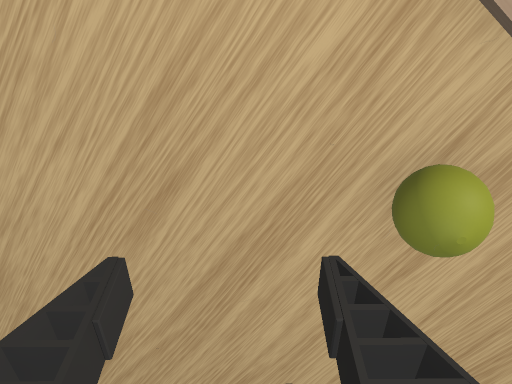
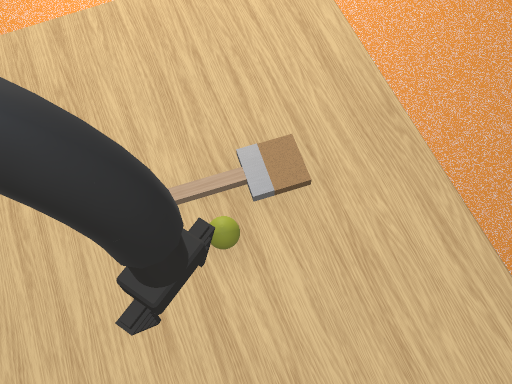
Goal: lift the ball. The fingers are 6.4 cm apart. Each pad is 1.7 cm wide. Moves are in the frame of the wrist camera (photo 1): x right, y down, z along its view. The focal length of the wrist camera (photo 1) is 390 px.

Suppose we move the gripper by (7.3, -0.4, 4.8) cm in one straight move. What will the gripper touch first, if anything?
The ball

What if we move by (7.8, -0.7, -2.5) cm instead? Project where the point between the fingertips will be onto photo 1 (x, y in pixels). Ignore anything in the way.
(501, 267)

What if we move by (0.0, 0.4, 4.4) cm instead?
(232, 263)
